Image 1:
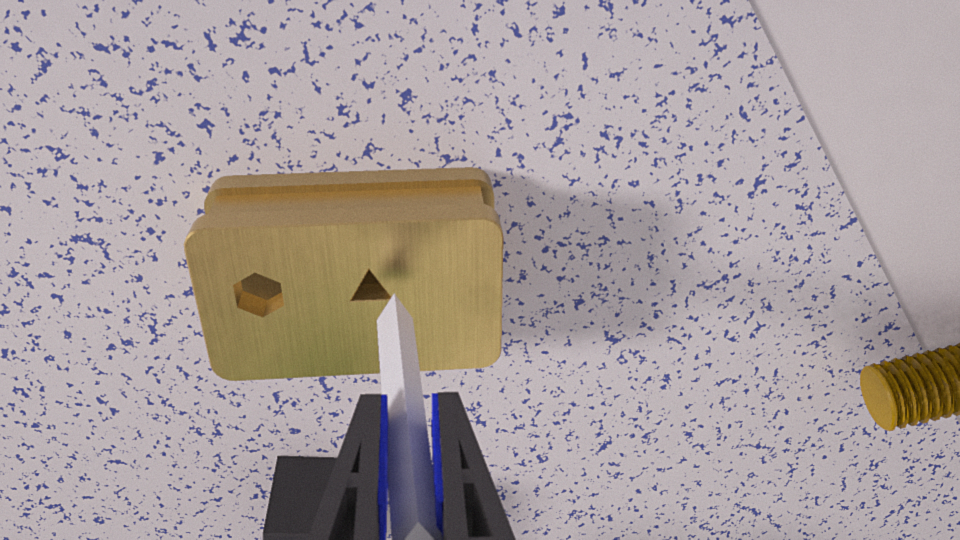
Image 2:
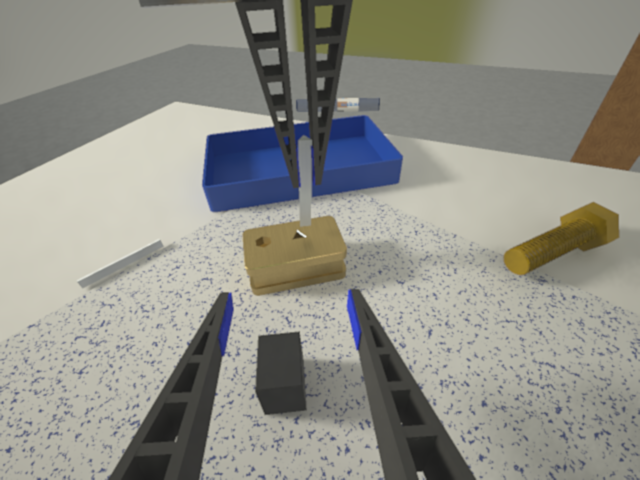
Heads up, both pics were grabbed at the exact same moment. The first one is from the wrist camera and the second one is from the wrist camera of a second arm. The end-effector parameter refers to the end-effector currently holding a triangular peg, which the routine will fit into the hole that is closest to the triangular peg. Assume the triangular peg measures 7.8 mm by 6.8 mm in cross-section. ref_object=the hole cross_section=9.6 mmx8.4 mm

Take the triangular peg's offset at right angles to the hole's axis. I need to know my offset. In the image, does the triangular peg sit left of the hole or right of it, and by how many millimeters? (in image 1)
Right of it, 5.5 mm

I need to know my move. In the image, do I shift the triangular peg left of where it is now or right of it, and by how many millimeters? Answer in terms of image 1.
Left of it, 5.5 mm

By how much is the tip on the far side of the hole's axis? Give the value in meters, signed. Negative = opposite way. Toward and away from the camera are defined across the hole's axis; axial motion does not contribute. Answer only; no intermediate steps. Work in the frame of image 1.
-0.0009

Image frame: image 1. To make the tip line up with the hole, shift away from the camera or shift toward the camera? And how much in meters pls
away, 0.0009 m

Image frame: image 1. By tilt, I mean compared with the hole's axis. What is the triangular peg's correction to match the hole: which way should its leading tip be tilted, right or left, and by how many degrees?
Right, 4 degrees

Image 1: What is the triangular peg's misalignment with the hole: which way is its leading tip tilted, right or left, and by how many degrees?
Left, 4 degrees

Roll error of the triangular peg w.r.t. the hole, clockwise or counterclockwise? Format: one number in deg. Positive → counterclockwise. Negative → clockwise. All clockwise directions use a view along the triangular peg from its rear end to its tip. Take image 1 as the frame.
-2
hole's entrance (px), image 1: (370, 290)
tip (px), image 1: (394, 310)
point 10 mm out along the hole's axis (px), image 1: (369, 315)
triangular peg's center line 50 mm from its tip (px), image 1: (411, 479)
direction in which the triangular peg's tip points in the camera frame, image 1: [-0.15, -0.51, 0.85]
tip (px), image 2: (304, 224)
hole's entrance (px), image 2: (298, 235)
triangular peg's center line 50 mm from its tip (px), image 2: (304, 159)
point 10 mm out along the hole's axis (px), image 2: (297, 224)
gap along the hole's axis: 0.0093 m
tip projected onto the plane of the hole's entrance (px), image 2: (305, 233)
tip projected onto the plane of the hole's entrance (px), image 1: (395, 288)

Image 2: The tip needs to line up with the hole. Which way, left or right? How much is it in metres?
left, 0.0055 m

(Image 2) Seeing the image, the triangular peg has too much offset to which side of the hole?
The right
